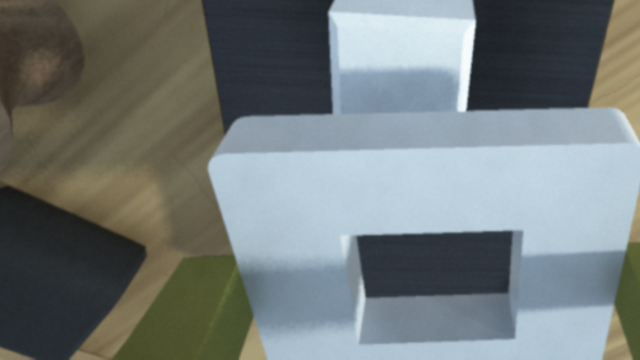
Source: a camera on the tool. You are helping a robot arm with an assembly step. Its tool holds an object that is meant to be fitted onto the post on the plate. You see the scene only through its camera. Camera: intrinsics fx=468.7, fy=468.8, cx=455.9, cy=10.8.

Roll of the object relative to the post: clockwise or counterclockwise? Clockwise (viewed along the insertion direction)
Counterclockwise
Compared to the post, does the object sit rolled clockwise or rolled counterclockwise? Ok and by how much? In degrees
5 degrees counterclockwise
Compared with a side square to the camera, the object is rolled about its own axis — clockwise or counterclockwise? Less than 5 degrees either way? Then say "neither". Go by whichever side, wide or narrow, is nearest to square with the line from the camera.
neither
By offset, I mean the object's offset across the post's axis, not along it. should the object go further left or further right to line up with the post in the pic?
further left
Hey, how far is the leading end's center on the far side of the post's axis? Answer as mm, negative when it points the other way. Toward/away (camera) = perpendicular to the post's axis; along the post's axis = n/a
17.6
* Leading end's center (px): (435, 246)
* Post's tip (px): (399, 83)
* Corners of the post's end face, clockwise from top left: (337, 26), (464, 33), (454, 132), (341, 127)
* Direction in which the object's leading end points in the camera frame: [-0.03, -0.43, 0.90]
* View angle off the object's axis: 52 degrees
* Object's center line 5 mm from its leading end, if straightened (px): (434, 286)
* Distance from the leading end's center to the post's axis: 18.4 mm
